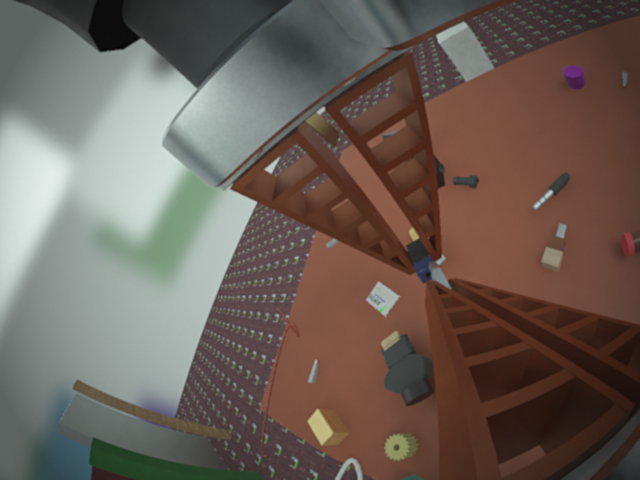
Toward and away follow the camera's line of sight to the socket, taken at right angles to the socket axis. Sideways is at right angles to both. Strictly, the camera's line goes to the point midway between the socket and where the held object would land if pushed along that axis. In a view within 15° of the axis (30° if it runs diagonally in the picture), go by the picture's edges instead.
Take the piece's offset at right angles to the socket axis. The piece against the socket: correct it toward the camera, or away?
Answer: away

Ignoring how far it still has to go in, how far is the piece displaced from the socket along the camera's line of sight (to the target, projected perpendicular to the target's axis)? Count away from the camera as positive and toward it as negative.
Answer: -7.0 mm

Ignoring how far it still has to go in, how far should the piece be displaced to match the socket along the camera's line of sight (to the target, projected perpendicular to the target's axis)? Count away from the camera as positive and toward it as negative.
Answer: +7.0 mm

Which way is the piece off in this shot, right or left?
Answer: It's off to the right.
